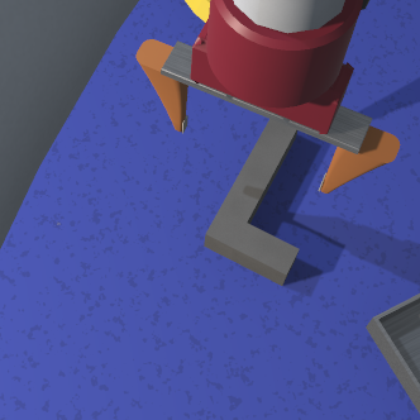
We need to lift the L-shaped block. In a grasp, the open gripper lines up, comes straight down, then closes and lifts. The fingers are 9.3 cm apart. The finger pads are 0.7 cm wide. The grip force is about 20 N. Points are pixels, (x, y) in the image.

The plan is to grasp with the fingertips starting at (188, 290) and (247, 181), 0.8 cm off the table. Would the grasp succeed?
No.
